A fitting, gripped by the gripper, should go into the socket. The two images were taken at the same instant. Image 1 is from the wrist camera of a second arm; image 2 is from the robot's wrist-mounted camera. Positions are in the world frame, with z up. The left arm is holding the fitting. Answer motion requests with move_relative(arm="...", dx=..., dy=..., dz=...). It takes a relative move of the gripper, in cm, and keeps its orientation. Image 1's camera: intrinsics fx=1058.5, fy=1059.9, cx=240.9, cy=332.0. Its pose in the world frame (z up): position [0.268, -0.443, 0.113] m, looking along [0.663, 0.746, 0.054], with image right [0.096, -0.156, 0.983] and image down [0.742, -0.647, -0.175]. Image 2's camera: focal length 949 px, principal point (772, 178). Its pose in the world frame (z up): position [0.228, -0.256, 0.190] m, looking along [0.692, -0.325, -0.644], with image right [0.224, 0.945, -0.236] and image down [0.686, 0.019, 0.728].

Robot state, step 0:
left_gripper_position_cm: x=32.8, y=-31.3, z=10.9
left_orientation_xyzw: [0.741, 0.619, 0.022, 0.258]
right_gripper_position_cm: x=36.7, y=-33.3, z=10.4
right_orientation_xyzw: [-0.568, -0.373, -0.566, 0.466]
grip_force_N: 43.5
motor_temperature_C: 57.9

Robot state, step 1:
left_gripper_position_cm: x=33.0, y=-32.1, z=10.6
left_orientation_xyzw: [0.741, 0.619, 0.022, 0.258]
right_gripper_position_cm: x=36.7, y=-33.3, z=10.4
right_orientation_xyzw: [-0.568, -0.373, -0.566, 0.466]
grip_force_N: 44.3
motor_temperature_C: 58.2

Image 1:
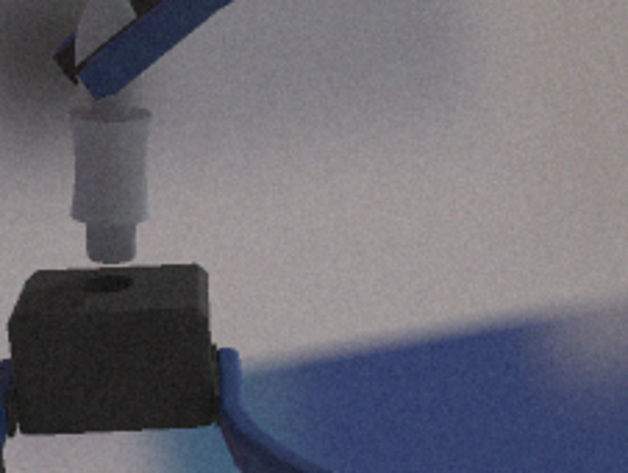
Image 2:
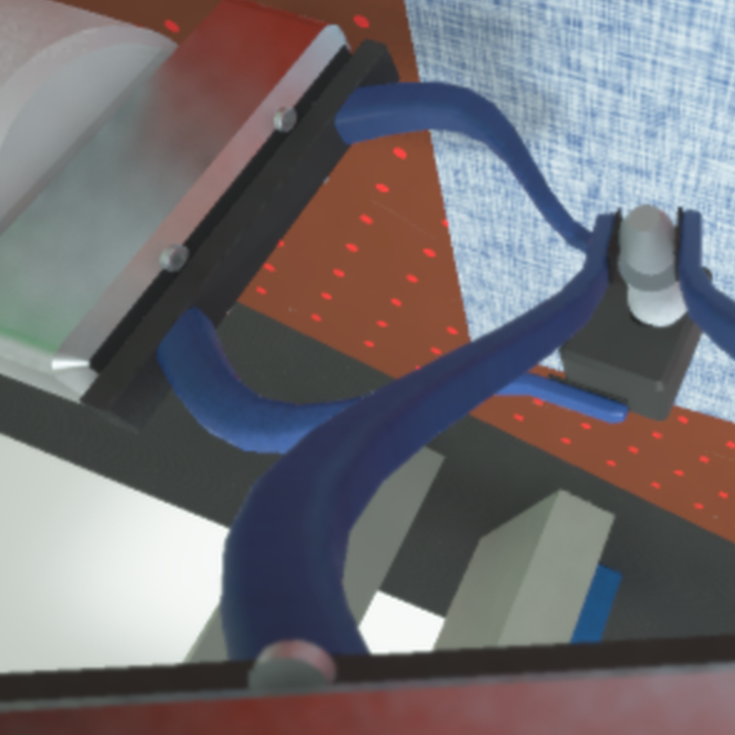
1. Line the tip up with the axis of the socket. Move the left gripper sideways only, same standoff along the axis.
move_relative(arm="left", dx=-0.1, dy=-0.3, dz=-0.1)
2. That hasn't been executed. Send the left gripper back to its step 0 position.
move_relative(arm="left", dx=-0.2, dy=0.8, dz=0.3)
